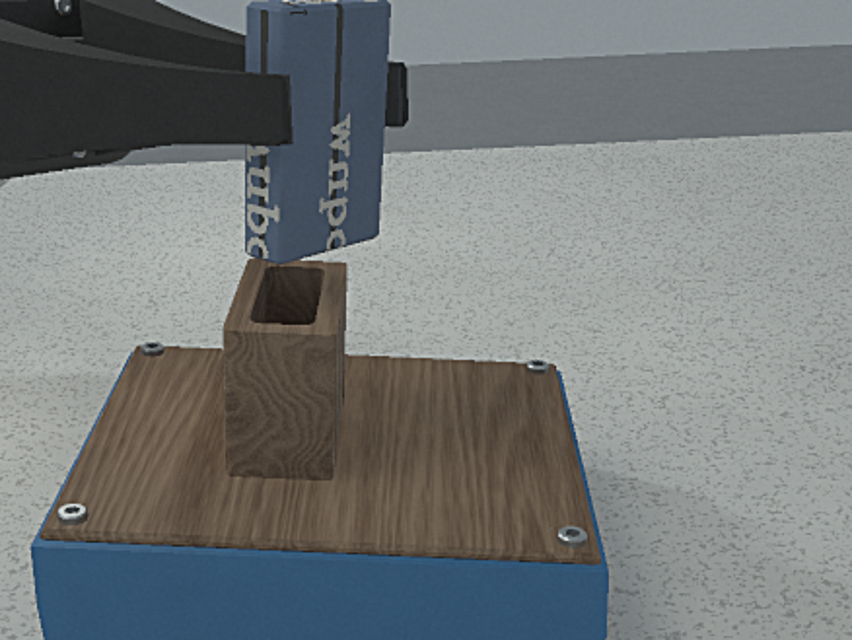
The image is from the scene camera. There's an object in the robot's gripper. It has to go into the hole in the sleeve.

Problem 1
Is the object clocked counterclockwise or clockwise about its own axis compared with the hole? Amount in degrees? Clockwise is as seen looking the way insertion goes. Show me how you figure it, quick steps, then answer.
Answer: Across its tip, its midline runs from (299, 242) to (329, 251)
Matched to the hole, that would run from (293, 245) to (334, 247)
So it's rolled about 38° clockwise
Final answer: clockwise, 38°
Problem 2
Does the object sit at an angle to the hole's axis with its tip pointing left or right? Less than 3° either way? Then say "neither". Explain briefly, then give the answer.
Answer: Tip at (314, 246)
30 mm back along its center line: (318, 108)
If it were straight, that would be at (315, 109)
The difference has a component of 2.5 px right
At about 4.74 px/mm, that's 2.5 / 4.74 = 0.5 mm
Its back end leans asin(0.5 / 30) = 1° that way, so its tip points left
Final answer: neither
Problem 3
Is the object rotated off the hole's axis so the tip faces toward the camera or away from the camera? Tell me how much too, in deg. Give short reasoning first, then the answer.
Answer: Tip at (314, 246)
30 mm back along its center line: (318, 108)
If it were straight, that would be at (315, 109)
The difference has a component of 1.2 px away from the camera
At about 1.05 px/mm, that's 1.2 / 1.05 = 1.1 mm
Its back end leans asin(1.1 / 30) = 2° that way, so its tip points toward the camera
Final answer: toward, 2°
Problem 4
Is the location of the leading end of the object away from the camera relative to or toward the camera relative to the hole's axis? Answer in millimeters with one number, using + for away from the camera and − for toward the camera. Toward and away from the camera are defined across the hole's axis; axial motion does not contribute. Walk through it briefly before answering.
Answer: Tip at (314, 246), hole at (289, 293)
Gap along the axis ≈ 9.7 mm
Pushed straight in, it lands at (313, 287)
Its miss has a component of 6.4 px away from the camera
Scale that way ≈ 1.55 px/mm
Offset = 6.4 / 1.55 = 4.1 mm
Final answer: 4.1
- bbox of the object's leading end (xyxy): [248, 229, 375, 265]
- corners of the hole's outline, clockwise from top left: (266, 265), (325, 268), (314, 325), (248, 322)
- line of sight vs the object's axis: 74°
